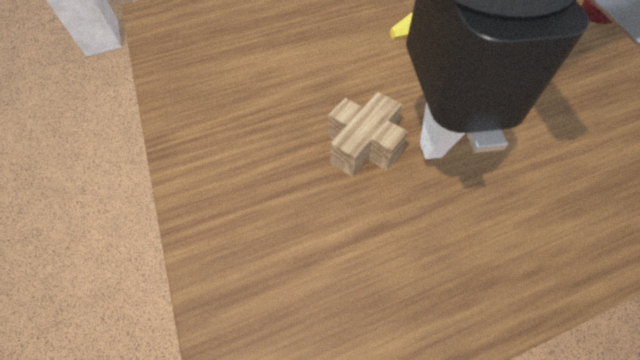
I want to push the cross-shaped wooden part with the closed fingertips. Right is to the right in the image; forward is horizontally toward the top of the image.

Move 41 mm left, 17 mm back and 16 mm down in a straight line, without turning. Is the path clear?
No.
